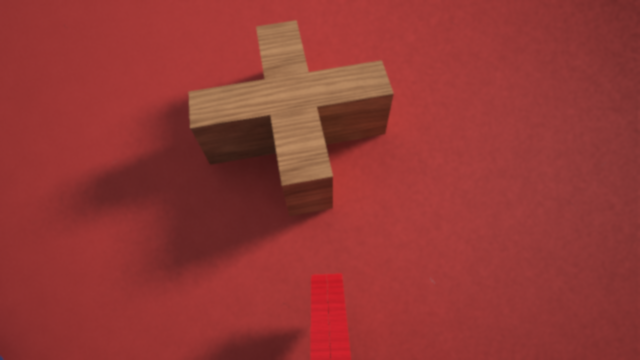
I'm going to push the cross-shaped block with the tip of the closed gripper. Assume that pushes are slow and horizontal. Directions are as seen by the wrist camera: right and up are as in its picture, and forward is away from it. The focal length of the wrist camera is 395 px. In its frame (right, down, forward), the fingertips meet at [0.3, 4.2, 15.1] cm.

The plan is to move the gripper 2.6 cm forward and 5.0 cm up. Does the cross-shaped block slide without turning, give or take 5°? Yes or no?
No

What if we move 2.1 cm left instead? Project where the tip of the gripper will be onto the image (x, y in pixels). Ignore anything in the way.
[273, 289]

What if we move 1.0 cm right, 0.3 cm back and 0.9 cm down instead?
[355, 316]
